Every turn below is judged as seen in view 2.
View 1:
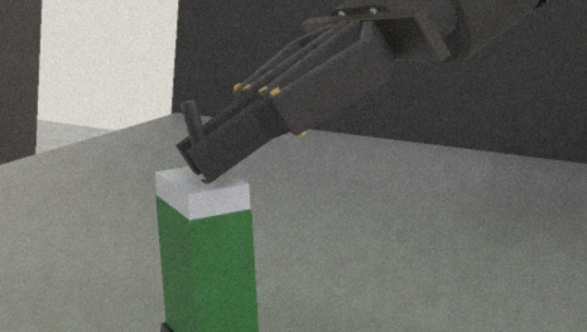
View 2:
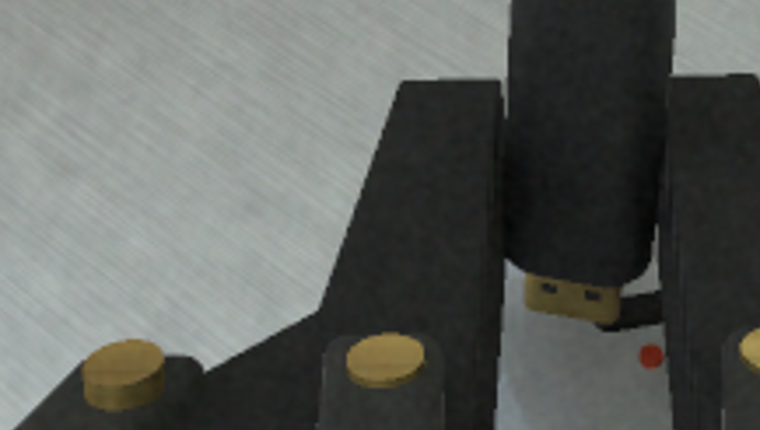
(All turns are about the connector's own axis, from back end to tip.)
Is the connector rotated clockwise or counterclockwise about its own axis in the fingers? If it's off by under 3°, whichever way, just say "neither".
Clockwise
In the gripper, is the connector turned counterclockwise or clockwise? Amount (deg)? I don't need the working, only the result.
Clockwise, 10°
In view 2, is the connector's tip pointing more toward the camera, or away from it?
Away
